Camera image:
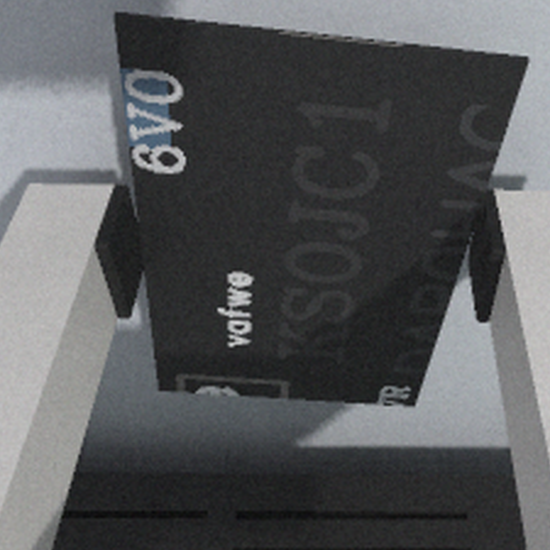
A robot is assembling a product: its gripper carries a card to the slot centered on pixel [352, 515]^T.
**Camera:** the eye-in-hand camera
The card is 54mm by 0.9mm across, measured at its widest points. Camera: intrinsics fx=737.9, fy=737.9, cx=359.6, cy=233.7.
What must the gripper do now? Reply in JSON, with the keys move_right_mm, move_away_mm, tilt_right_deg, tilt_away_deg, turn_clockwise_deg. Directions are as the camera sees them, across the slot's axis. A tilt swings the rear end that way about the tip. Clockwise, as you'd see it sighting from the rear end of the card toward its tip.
{"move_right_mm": 13.5, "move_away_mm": -10.1, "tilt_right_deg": -6, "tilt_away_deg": 0, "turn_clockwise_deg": 0}
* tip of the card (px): (288,397)
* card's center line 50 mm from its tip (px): (306,231)
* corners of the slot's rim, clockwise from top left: (238,510), (465,511), (466,519), (237,518)
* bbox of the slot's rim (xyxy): [237, 510, 466, 519]
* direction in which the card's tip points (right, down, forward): [-0.13, 0.70, 0.70]
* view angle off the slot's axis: 24°
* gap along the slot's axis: 35.4 mm
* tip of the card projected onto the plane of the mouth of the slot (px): (295,477)
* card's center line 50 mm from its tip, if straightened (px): (275,229)
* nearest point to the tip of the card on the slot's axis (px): (355,438)
